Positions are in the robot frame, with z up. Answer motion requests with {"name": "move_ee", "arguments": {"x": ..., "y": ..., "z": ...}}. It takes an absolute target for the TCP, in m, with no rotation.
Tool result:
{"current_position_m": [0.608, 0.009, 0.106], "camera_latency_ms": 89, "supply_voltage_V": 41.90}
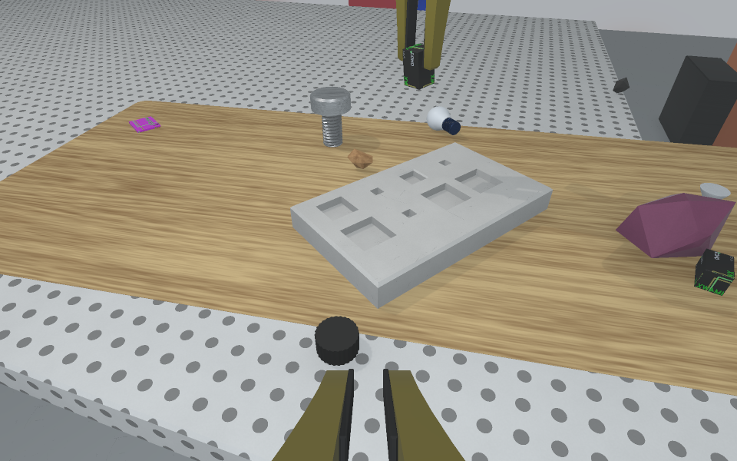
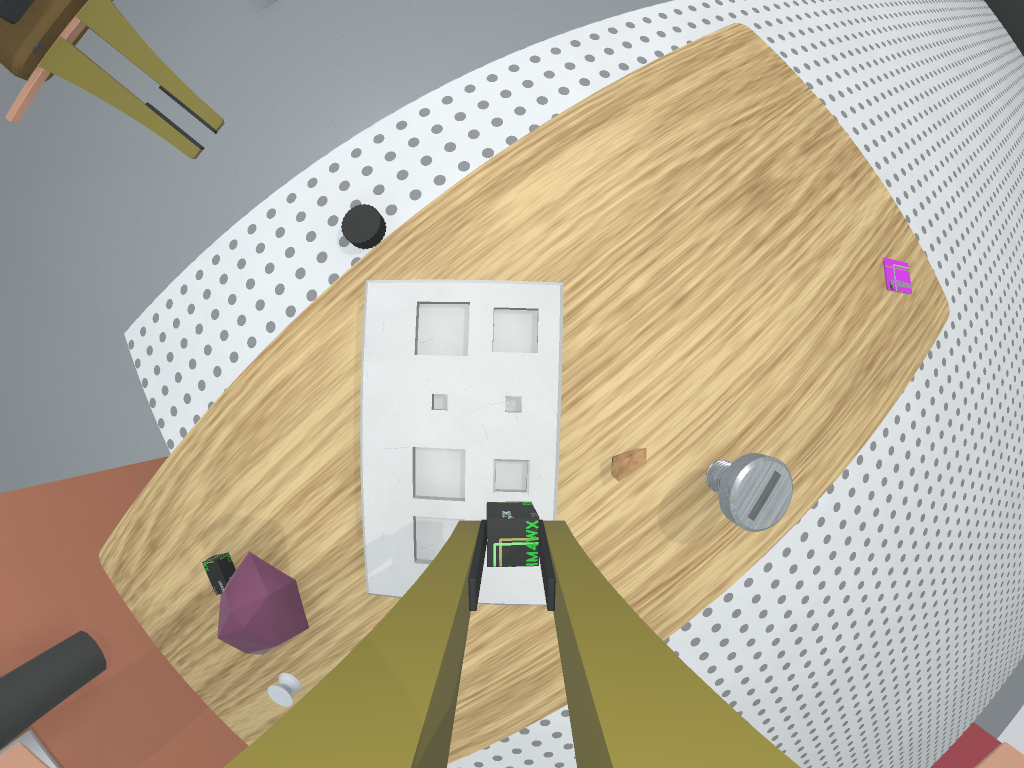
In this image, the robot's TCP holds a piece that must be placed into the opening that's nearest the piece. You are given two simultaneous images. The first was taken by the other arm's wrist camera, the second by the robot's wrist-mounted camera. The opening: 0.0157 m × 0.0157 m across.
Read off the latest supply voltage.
41.90 V
